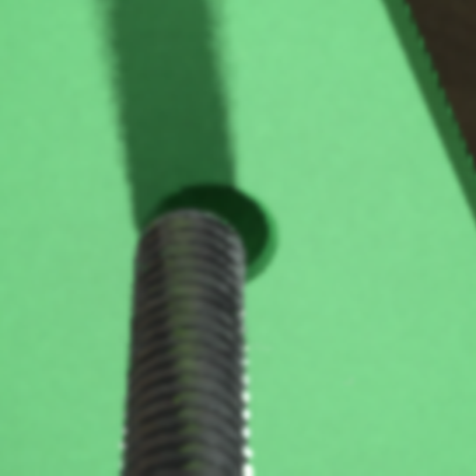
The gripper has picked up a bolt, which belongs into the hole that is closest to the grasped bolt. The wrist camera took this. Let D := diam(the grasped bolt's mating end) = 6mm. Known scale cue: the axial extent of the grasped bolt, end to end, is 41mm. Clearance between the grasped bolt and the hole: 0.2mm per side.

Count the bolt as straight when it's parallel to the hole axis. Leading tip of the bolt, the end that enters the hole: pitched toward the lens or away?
Away
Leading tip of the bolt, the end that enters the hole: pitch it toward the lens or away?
Toward the lens
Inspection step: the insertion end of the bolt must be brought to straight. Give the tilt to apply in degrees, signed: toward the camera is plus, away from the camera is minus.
2°
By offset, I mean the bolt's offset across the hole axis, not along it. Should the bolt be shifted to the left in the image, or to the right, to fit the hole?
It should be shifted to the right.
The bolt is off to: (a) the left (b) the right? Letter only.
a
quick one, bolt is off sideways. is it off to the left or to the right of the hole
to the left
